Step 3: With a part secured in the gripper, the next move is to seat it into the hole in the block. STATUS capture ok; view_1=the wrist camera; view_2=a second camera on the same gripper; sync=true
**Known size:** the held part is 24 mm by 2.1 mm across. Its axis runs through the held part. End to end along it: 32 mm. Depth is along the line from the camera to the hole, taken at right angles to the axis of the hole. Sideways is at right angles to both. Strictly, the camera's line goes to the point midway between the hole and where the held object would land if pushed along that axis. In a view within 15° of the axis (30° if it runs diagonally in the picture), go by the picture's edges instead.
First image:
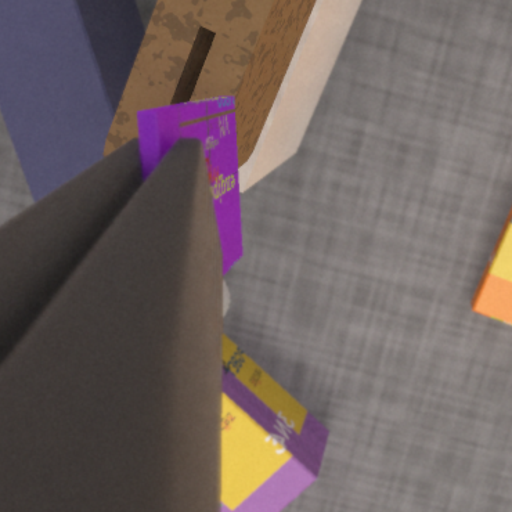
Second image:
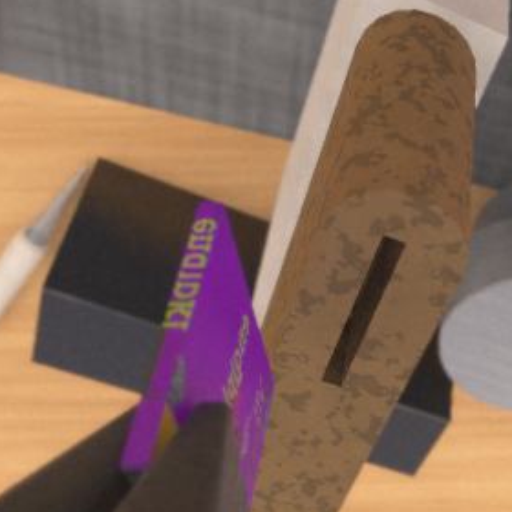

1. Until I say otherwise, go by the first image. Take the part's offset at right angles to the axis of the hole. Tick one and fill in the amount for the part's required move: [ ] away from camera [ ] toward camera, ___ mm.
Away from camera, 5.7 mm

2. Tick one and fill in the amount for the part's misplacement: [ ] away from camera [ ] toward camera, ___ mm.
Toward camera, 5.7 mm

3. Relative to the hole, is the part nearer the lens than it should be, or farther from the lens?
Nearer

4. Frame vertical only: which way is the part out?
Toward the bottom

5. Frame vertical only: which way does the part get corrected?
Toward the top

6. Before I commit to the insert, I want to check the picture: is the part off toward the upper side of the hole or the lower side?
It's off toward the lower side in the picture.

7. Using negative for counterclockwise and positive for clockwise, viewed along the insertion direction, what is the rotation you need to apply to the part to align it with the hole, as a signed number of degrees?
+25°
